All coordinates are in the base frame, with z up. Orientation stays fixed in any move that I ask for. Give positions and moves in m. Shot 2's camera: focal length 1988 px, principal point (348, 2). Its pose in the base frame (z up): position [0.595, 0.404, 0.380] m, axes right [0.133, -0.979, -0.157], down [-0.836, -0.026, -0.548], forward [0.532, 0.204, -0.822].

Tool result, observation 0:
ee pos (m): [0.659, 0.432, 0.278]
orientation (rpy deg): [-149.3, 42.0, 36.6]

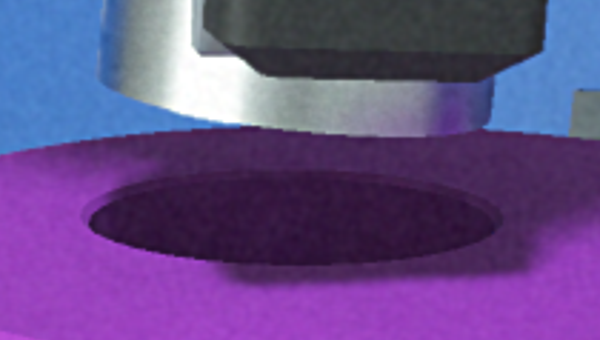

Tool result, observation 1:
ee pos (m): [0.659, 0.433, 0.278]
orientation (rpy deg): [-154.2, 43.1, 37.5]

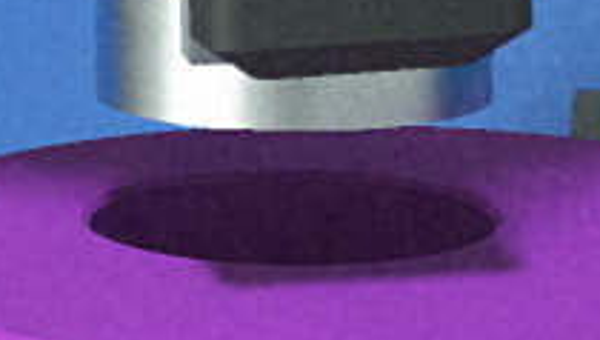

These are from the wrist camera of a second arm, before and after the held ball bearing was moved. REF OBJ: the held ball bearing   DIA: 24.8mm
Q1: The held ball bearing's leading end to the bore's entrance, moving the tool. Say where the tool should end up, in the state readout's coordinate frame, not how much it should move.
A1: [0.653, 0.433, 0.273]
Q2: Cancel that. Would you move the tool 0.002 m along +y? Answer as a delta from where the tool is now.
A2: [0.000, 0.002, 0.000]
